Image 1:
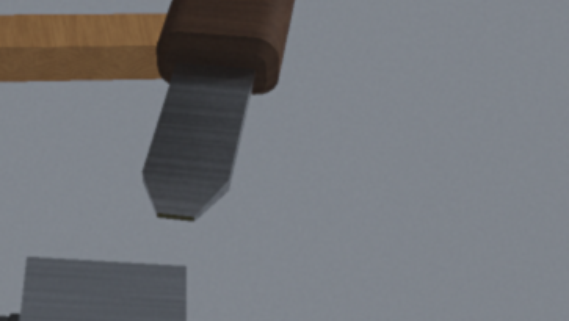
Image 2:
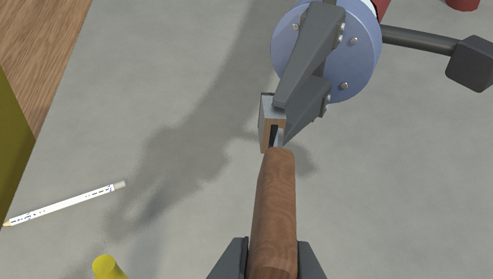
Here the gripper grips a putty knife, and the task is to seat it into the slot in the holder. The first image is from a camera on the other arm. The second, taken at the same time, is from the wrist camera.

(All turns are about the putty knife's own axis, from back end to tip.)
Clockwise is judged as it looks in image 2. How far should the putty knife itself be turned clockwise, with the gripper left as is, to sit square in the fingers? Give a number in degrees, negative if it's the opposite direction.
-11

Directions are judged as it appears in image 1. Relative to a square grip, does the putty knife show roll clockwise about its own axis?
no

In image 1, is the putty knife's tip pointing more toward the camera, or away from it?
toward

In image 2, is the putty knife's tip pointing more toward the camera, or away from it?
away

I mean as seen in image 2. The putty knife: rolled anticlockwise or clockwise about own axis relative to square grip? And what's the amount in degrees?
clockwise, 11°

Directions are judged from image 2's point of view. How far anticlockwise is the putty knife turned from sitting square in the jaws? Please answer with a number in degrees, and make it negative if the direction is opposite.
-11
